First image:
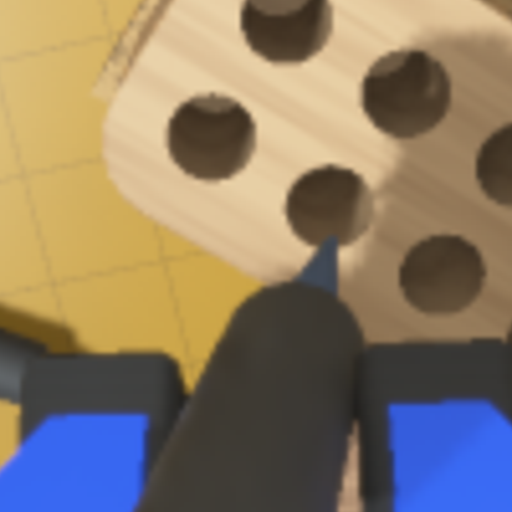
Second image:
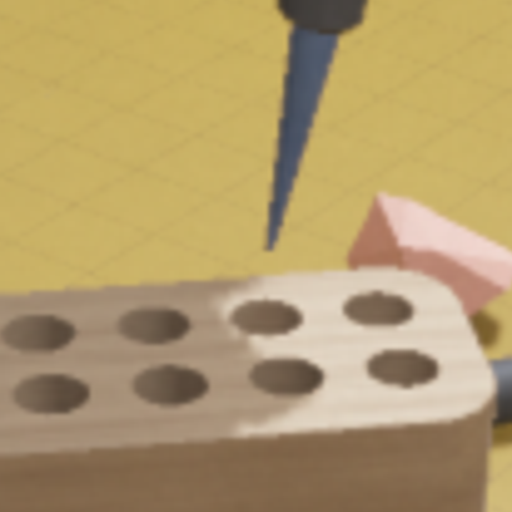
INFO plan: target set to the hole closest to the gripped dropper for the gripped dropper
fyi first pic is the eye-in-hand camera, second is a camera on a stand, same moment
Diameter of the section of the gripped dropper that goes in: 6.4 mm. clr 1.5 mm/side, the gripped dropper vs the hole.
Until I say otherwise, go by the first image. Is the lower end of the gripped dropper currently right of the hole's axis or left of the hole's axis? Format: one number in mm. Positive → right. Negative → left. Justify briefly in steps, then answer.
Leading end at (331, 241), hole at (329, 207)
Gap along the axis ≈ 9.7 mm
Pushed straight in, it lands at (324, 211)
Its miss has a component of 5.3 px left
Scale that way ≈ 9.57 px/mm
Offset = 5.3 / 9.57 = 0.6 mm
So: -0.6
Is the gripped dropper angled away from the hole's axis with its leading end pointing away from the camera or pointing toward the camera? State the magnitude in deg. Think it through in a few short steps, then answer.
Leading end at (331, 241)
50 mm back along its center line: (262, 444)
If it were straight, that would be at (385, 497)
The difference has a component of 71.7 px toward the camera
At about 13.9 px/mm, that's 71.7 / 13.9 = 5.2 mm
Its tail end leans asin(5.2 / 50) = 6° that way, so its leading end points away from the camera
So: away, 6°
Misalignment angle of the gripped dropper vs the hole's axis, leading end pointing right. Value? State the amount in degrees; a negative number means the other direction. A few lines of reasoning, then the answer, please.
Leading end at (331, 241)
50 mm back along its center line: (262, 444)
If it were straight, that would be at (385, 497)
The difference has a component of 107.9 px left
At about 15.89 px/mm, that's 107.9 / 15.89 = 6.8 mm
Its tail end leans asin(6.8 / 50) = 8° that way, so its leading end points right
So: +8
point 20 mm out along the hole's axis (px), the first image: (344, 274)
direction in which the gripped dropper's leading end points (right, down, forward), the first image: [0.08, -0.31, 0.95]
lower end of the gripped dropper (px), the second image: (269, 248)
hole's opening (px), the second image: (266, 317)
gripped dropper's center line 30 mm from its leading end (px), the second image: (315, 29)
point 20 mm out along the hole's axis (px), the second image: (270, 178)
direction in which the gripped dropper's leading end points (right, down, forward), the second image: [-0.20, 0.86, 0.47]
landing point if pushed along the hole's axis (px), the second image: (267, 315)
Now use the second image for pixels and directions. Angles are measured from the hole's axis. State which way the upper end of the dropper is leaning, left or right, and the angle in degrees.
Right, 9 degrees
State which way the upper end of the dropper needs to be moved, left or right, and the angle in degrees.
Left, 9 degrees
